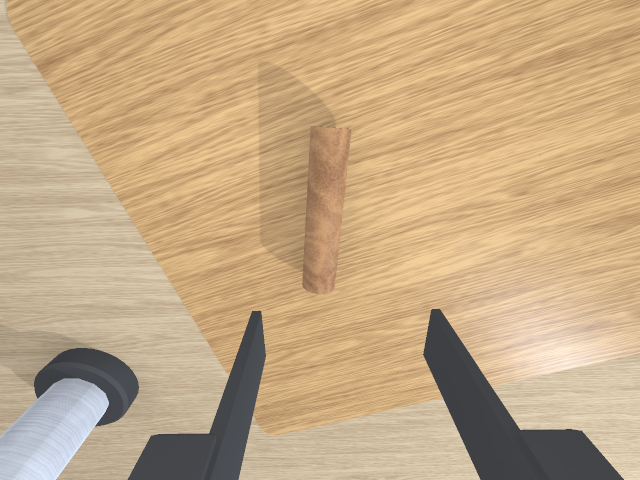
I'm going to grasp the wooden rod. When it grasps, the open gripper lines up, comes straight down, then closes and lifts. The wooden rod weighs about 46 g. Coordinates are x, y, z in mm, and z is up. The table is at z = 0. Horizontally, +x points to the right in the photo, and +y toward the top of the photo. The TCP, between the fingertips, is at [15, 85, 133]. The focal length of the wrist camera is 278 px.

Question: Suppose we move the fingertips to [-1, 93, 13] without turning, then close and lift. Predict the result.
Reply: It's held firmly, and lifts cleanly.
